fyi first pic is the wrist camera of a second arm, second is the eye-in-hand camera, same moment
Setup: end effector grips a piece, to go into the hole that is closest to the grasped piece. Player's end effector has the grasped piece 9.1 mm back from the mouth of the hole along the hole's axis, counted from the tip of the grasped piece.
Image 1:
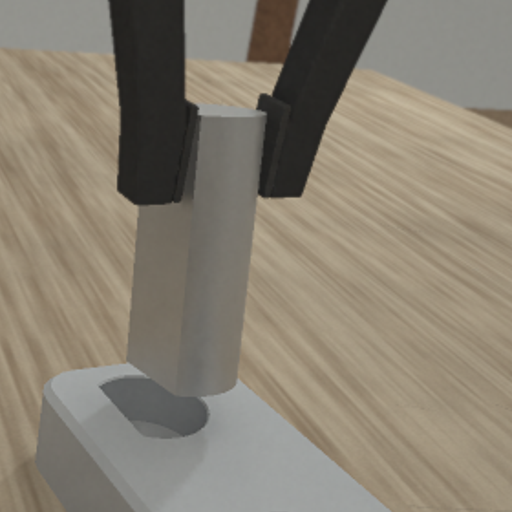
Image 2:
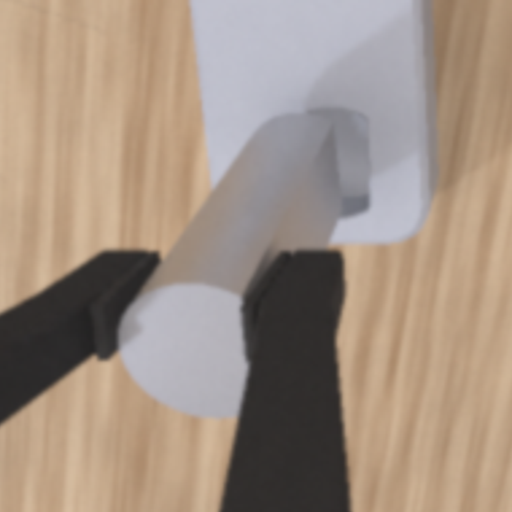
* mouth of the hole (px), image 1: (149, 404)
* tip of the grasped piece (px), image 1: (178, 374)
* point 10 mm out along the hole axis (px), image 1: (156, 366)
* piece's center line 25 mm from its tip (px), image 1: (188, 267)
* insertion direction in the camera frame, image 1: [-0.10, 0.92, 0.38]
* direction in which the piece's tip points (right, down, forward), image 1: [-0.05, 0.97, 0.25]
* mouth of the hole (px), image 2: (334, 164)
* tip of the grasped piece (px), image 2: (304, 167)
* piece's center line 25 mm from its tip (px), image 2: (270, 229)
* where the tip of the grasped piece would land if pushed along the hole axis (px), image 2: (314, 153)
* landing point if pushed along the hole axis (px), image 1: (172, 408)
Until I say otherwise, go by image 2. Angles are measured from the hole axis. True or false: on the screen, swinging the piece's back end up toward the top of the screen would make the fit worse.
False
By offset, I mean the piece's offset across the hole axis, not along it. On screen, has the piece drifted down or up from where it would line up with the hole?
Up
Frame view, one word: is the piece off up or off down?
up
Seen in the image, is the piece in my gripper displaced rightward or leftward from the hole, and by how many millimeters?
Leftward, 4 mm
